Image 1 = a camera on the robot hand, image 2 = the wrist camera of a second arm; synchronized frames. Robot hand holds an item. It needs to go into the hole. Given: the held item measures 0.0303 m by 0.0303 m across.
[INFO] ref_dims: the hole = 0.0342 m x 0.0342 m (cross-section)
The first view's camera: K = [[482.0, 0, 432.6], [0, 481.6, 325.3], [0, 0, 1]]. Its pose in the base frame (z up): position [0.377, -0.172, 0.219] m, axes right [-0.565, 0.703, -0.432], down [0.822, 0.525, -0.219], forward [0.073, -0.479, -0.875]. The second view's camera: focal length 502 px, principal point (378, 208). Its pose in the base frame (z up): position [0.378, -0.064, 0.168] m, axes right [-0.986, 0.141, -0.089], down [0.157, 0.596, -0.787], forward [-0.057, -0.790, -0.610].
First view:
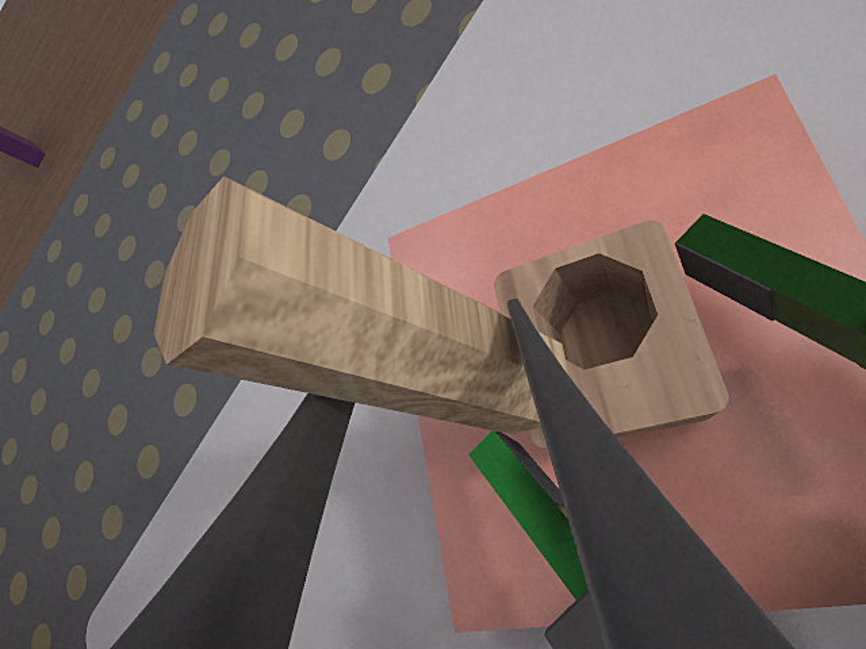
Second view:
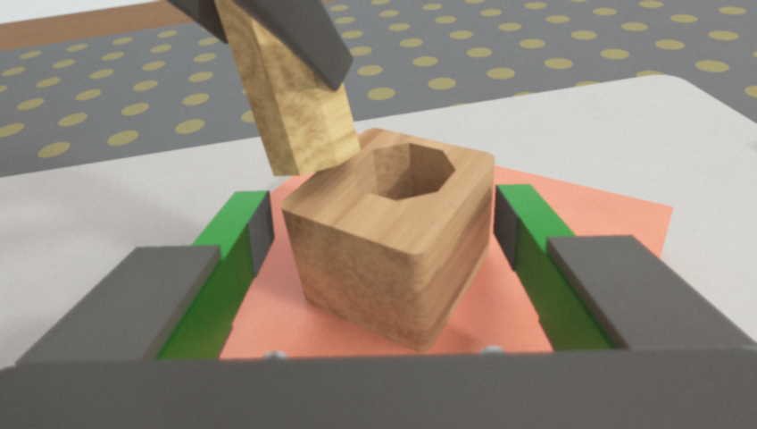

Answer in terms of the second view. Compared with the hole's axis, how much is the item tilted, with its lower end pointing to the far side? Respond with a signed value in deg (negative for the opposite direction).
-17

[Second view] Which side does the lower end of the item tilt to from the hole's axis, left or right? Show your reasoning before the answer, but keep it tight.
Lower end at (316, 159)
30 mm back along its center line: (290, 72)
If it were straight, that would be at (300, 77)
The difference has a component of 11.8 px left
At about 3.17 px/mm, that's 11.8 / 3.17 = 3.7 mm
Its upper end leans asin(3.7 / 30) = 7° that way, so its lower end points right
Answer: right

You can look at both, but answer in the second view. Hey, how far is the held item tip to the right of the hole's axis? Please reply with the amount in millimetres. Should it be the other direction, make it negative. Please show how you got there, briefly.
Lower end at (316, 159), hole at (403, 169)
Gap along the axis ≈ 7.5 mm
Pushed straight in, it lands at (319, 177)
Its miss has a component of 83.6 px left
Scale that way ≈ 2.83 px/mm
Offset = 83.6 / 2.83 = 29.5 mm
Answer: -29.5
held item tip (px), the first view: (522, 379)
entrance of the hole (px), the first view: (591, 310)
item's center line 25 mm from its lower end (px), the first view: (469, 361)
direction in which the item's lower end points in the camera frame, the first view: [0.68, 0.27, 0.68]
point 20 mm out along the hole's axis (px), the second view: (399, 118)
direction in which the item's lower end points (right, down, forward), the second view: [0.24, 0.90, 0.36]
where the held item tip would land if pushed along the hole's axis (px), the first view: (528, 382)
